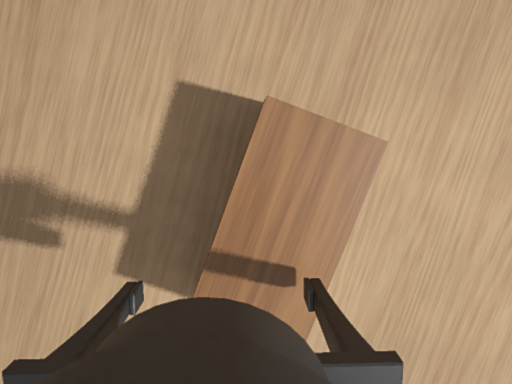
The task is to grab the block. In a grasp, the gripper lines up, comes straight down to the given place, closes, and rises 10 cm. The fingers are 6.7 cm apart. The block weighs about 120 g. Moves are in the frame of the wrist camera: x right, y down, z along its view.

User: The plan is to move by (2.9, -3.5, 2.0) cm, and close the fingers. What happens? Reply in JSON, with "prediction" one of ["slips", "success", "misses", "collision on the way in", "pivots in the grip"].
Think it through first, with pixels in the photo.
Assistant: Open fingertips: (218, 205) and (360, 203)
Their height above the table: 1.9 cm
Way in: clear.
The fingers overlap it by 1.7 cm from their tips.
Width at the pads: 6.1 cm
Once gripped, the pads press on it about 20° from head-on.
Weight: about 120 g
Center of mass: (280, 223), 1.0 cm horizontally from the middle of where it's gripped
The pads can hold that.
Answer: {"prediction": "success"}

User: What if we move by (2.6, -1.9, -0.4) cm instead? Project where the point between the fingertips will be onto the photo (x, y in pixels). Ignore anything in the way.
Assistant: (287, 245)

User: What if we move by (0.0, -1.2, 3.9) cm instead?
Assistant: (230, 247)

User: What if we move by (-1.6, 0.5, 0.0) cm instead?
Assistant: (186, 301)

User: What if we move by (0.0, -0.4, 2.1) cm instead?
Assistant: (227, 270)

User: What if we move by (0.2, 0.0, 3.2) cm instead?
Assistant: (233, 273)

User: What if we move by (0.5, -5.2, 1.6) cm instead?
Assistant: (238, 167)
